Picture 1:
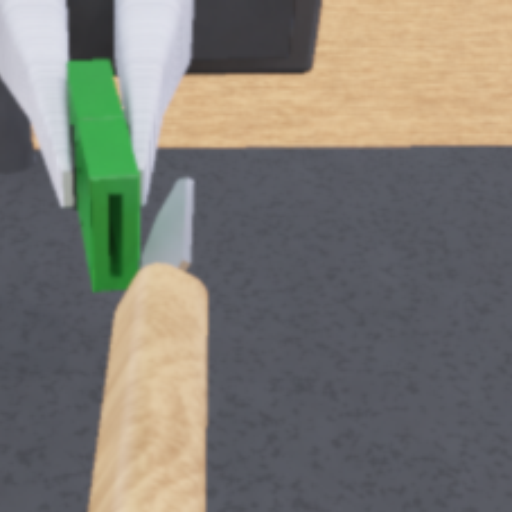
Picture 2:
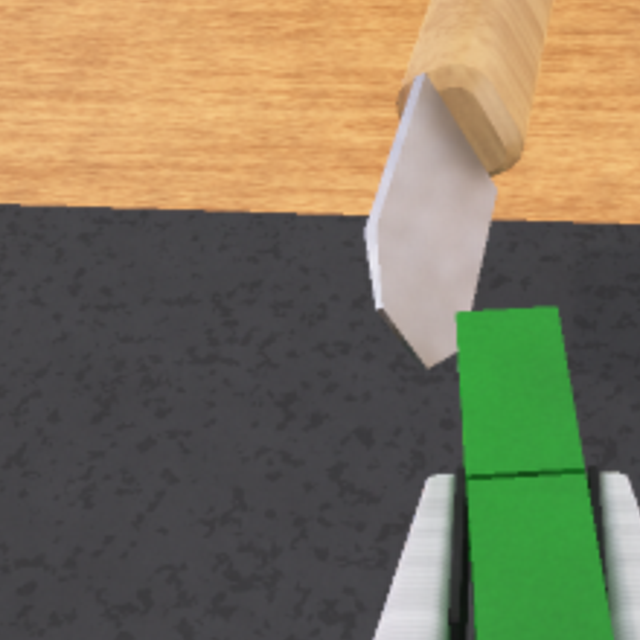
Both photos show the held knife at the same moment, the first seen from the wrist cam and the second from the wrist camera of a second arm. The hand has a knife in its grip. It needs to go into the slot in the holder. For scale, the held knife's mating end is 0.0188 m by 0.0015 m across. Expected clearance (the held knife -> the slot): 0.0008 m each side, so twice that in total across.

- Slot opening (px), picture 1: (115, 237)
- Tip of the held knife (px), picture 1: (168, 199)
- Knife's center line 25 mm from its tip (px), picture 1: (164, 261)
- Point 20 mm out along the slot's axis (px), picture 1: (127, 292)
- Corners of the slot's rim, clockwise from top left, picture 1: (107, 194), (122, 193), (122, 277), (109, 278)
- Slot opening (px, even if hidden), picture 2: (508, 408)
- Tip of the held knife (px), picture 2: (402, 339)
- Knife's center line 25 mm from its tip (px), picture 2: (440, 201)
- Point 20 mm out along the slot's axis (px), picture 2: (496, 302)
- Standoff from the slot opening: 1.8 mm
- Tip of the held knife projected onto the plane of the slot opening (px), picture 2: (402, 350)
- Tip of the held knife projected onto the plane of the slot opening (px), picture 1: (167, 195)

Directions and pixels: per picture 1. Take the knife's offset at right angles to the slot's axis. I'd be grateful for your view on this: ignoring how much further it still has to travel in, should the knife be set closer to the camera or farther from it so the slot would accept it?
farther

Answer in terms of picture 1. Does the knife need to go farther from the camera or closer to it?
Farther from the camera, by 6.2 mm.

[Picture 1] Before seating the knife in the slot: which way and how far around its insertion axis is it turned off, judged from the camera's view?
clockwise 27°

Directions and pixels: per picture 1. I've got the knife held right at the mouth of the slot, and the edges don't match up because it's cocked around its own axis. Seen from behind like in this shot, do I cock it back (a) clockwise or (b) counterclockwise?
b

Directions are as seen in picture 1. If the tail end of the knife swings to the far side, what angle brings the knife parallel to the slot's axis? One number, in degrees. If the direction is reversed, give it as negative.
7

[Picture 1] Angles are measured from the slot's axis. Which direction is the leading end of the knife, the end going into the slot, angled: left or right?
right

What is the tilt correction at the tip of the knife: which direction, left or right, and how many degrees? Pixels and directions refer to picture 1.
Left, 10°

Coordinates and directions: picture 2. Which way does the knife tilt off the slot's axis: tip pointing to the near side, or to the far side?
Far side

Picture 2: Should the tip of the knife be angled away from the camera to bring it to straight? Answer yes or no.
no

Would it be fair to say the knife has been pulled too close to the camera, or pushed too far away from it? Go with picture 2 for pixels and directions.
pulled
